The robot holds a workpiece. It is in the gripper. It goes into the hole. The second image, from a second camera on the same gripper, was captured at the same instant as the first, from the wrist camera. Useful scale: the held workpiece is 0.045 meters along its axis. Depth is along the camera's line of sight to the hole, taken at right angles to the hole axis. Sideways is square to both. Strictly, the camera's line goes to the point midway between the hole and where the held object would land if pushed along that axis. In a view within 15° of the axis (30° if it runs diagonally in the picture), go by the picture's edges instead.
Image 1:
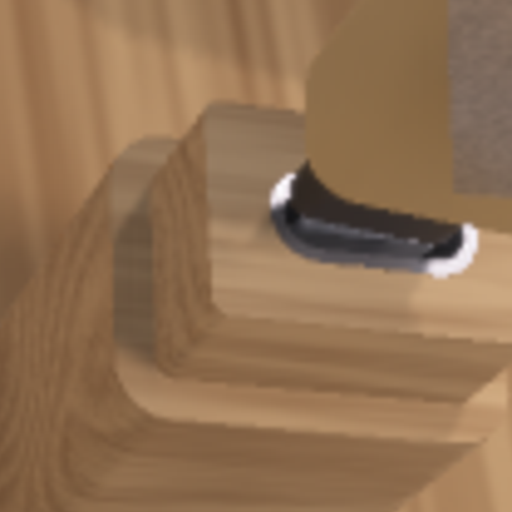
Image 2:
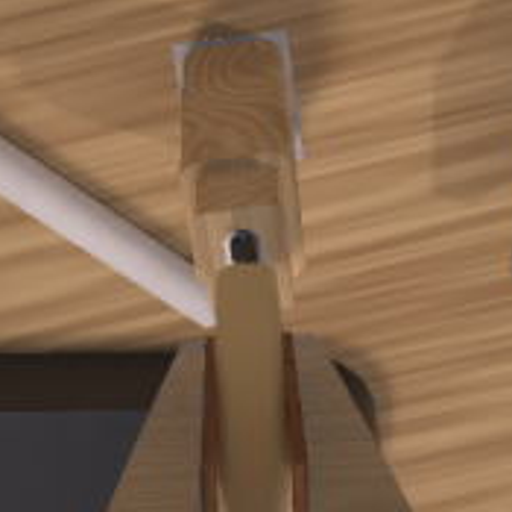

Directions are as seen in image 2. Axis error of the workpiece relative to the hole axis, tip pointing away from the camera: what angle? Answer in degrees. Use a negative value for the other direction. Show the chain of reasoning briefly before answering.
If it were straight, the workpiece would be seen about 39° from end-on
It's seen about 39° from end-on
Its tail end leans 39 - 39 = 0°
=> 0
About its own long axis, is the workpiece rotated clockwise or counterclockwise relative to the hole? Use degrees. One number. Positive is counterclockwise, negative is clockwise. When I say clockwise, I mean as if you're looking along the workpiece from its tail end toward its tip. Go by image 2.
-5
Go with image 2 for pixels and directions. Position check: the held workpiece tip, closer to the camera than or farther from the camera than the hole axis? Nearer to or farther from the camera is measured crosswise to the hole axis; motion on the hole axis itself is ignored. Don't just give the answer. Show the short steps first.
Image 2: tip at (245, 263), hole at (245, 262)
Image 1: tip at (369, 209), hole at (375, 223)
Let g be the gap along the axis, d the offset away from image 2's camera, and s the offset to the right in image 2
s ≈ 0.0 mm
In image 2 it looks 0.1 mm out along the axis: 0.63 g + 0.77 d = 0.1
In image 1 it looks -0.6 mm across the axis (right is positive): 0.8 d - 0.6 s = -0.6
Solving: g = 1.1 mm, d = -0.7 mm
=> Closer
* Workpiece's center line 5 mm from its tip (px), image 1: (413, 163)
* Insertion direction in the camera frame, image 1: [-0.38, 0.39, 0.84]
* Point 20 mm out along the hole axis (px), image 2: (249, 377)
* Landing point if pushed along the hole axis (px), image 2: (245, 257)
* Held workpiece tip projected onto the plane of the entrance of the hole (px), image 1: (360, 219)
